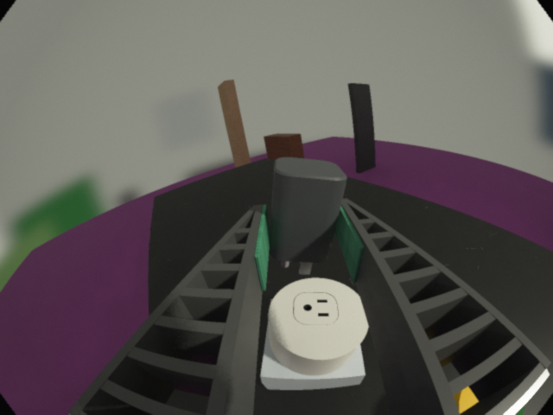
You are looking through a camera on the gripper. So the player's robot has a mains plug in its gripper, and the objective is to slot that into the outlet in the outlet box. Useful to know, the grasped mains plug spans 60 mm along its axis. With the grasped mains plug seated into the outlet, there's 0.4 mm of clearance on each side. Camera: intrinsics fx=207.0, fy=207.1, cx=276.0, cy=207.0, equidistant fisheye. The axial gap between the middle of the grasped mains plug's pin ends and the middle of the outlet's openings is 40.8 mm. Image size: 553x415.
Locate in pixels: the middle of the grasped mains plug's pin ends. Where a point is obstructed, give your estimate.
(294, 265)
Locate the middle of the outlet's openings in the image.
(315, 307)
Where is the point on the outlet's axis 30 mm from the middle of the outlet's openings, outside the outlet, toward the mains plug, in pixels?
(321, 279)
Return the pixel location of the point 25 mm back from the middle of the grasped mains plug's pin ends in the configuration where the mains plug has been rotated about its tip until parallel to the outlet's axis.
(297, 230)
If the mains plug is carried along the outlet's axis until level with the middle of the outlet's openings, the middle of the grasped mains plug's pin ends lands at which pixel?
(291, 306)
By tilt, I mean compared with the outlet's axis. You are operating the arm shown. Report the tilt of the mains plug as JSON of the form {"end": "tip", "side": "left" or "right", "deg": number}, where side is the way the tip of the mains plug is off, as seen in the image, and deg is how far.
{"end": "tip", "side": "left", "deg": 4}
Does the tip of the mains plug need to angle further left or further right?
Further right
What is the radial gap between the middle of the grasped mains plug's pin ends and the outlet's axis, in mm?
18
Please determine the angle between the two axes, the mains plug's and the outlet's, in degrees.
4
